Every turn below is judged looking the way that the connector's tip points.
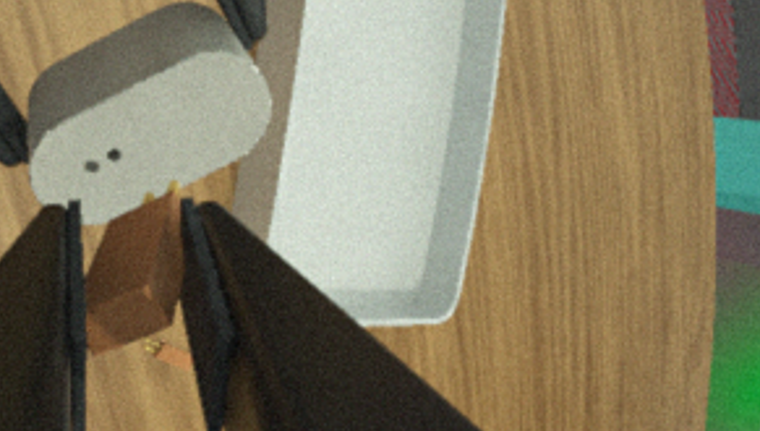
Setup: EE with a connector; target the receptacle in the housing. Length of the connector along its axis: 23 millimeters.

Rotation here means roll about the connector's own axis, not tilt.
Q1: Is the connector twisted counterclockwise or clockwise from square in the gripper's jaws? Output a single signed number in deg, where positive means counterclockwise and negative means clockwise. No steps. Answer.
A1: 31
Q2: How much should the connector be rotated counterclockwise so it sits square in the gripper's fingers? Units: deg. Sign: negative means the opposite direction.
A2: -31
